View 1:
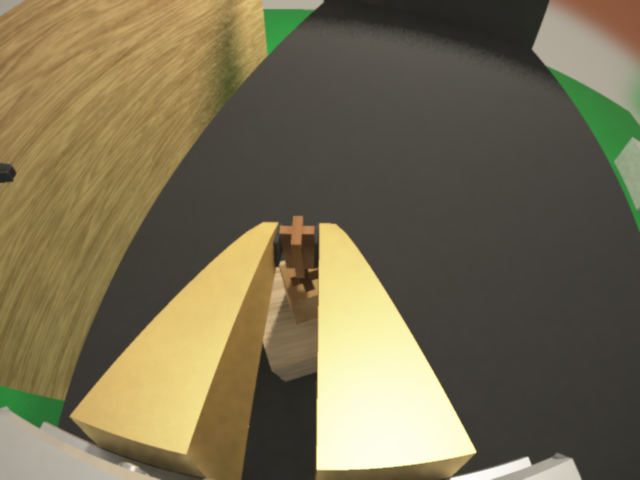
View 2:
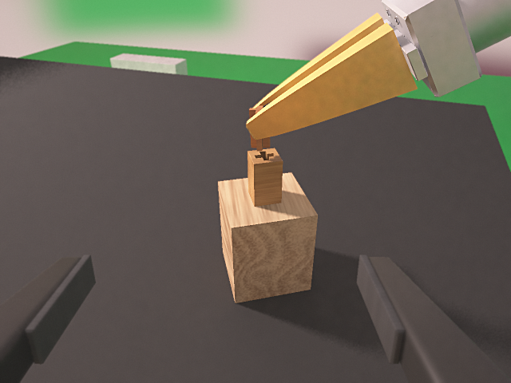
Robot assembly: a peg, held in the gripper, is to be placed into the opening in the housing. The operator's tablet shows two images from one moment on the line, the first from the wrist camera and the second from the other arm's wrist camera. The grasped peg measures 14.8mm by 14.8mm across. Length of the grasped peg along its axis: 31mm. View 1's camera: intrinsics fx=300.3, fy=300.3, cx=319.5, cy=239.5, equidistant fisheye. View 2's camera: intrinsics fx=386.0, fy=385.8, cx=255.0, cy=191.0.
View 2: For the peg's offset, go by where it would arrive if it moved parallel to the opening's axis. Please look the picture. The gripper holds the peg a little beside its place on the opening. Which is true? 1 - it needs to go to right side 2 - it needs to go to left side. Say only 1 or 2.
1
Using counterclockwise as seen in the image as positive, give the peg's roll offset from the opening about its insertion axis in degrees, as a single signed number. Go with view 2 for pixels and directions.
-20
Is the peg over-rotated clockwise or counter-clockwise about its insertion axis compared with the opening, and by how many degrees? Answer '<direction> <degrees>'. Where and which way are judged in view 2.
clockwise 20
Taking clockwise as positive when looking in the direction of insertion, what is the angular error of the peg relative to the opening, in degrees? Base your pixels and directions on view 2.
20°
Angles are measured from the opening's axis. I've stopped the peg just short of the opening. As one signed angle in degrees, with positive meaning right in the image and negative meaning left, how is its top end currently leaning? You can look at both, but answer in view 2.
-2°
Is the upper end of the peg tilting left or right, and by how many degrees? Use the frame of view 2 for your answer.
Left, 2 degrees
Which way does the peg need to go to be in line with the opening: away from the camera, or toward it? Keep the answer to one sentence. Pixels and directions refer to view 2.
It needs to go away from the camera.
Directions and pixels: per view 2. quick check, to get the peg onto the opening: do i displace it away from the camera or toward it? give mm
away from the camera, 2 mm
